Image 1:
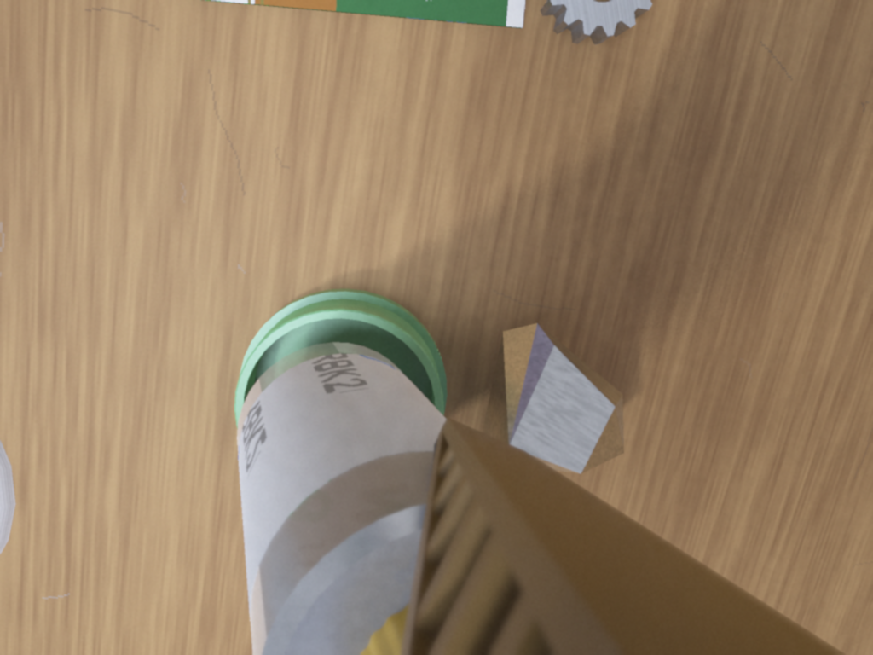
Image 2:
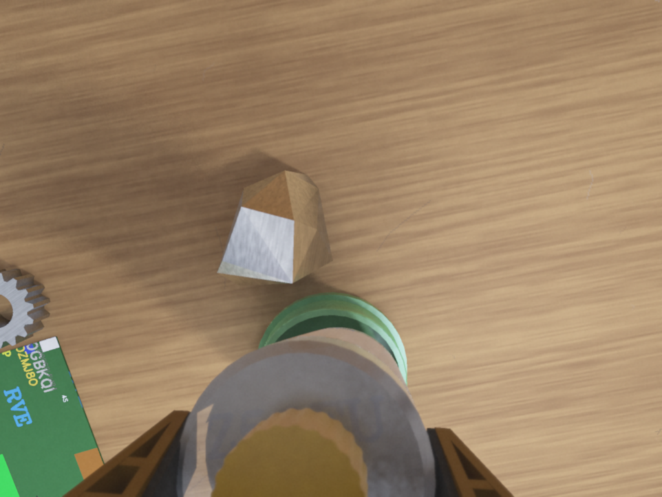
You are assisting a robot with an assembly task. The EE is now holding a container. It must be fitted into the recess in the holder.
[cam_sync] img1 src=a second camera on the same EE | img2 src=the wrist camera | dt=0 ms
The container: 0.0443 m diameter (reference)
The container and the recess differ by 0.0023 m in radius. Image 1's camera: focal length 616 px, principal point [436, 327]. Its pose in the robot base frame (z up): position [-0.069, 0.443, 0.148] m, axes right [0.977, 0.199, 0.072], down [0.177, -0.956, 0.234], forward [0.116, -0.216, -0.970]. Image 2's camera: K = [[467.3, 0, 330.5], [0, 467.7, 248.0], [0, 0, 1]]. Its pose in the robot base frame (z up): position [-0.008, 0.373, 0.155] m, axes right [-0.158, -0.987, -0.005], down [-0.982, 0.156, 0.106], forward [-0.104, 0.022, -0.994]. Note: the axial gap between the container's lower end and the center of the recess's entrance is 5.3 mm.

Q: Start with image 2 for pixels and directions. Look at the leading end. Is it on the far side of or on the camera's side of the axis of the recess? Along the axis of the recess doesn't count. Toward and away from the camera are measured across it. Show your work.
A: Image 2: leading end at [338, 393], recess at [330, 383]
Image 1: leading end at [330, 426], recess at [340, 411]
Let g be the gap along the axis, d the offset away from image 2's camera, and s the offset to the right in image 2
s ≈ 2.6 mm
In image 2 it looks 3.2 mm out along the axis: 0.38 g + 0.93 d - 0.02 s = 3.2
In image 1 it looks 4.2 mm out along the axis: 0.37 g - 0.11 d + 0.92 s = 4.2
Solving: g = 5.3 mm, d = 1.3 mm
So: Far side
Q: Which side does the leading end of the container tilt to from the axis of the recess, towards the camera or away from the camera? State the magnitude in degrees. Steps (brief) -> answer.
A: If it were straight, the container would be seen about 23° from end-on
It's seen about 10° from end-on
Its rear end leans 23 - 10 = 13° towards the camera, so its leading end points away from the camera
So: Away, 13°
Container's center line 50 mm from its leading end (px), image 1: [378, 533]
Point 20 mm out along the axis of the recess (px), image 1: [333, 443]
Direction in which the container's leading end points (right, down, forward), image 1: [-0.33, -0.23, 0.92]
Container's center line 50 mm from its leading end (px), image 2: [321, 430]
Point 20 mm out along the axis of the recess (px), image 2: [330, 409]
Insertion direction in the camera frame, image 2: [0.01, -0.11, 0.99]
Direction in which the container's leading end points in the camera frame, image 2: [0.09, 0.14, 0.99]
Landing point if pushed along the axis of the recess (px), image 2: [338, 387]
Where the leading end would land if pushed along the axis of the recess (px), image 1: [332, 418]
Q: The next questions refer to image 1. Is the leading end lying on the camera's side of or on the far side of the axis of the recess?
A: Far side
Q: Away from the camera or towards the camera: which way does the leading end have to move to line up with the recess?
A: Towards
